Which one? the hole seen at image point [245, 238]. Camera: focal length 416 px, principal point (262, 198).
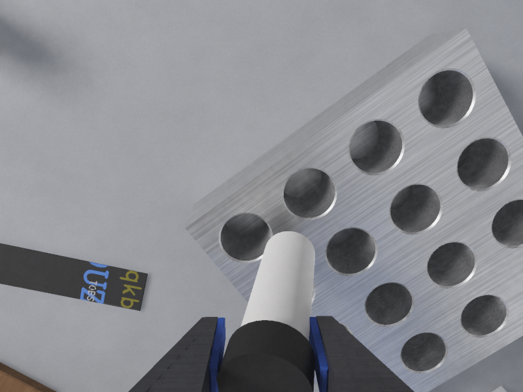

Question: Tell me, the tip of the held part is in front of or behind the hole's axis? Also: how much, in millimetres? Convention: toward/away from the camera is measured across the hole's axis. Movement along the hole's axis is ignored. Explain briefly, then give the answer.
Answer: Tip at (290, 252), hole at (245, 238)
Gap along the axis ≈ 11.4 mm
Pushed straight in, it lands at (286, 240)
Its miss has a component of 8.2 px away from the viewer
Scale that way ≈ 2.43 px/mm
Offset = 8.2 / 2.43 = 3.4 mm
Answer: Behind, 3.4 mm
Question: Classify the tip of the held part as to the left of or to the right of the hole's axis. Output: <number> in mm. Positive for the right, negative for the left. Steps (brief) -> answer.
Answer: Tip at (290, 252), hole at (245, 238)
Gap along the axis ≈ 11.4 mm
Pushed straight in, it lands at (286, 240)
Its miss has a component of 40.0 px to the right
Scale that way ≈ 2.62 px/mm
Offset = 40.0 / 2.62 = 15.3 mm
Answer: 15.3
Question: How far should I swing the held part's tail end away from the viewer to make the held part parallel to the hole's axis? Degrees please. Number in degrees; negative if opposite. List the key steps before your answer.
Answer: If it were straight, the held part would be seen about 25° from end-on
It's seen about 29° from end-on
Its tail end leans 29 - 25 = 4° away from the viewer, so its tip points toward the viewer
Answer: -4
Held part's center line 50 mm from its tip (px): (271, 351)
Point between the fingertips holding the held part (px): (267, 327)
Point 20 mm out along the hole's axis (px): (246, 261)
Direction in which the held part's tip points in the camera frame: [0.15, -0.36, 0.92]
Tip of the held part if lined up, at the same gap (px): (246, 250)
